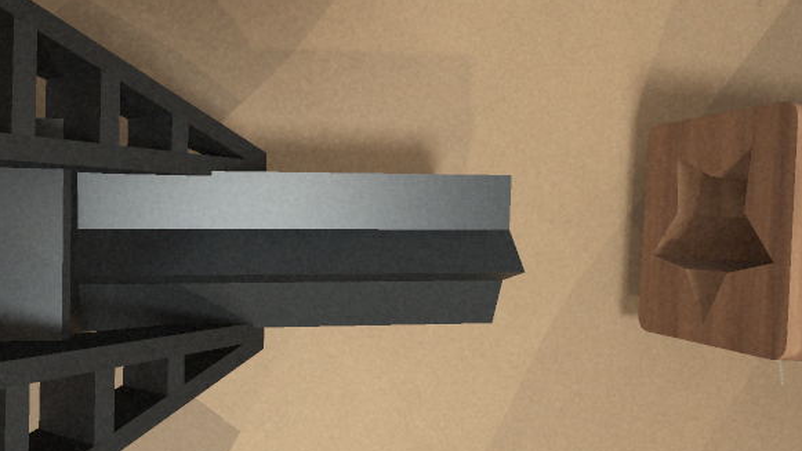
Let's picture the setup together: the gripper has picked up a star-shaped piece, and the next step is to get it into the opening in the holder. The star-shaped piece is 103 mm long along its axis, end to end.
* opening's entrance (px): x=708, y=228
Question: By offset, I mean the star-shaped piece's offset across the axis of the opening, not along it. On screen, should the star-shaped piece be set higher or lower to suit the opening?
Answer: higher
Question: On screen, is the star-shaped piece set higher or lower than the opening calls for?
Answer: lower
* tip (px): x=492, y=242
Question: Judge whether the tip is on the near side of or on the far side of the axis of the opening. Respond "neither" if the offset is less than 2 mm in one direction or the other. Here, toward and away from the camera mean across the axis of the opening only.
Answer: neither
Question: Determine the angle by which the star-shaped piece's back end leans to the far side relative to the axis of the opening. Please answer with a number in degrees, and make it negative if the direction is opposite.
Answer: +1
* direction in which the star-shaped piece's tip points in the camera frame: [0.99, 0.01, 0.17]
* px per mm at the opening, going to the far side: 3.5
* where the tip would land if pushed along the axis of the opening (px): x=707, y=257
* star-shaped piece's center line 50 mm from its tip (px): x=213, y=243
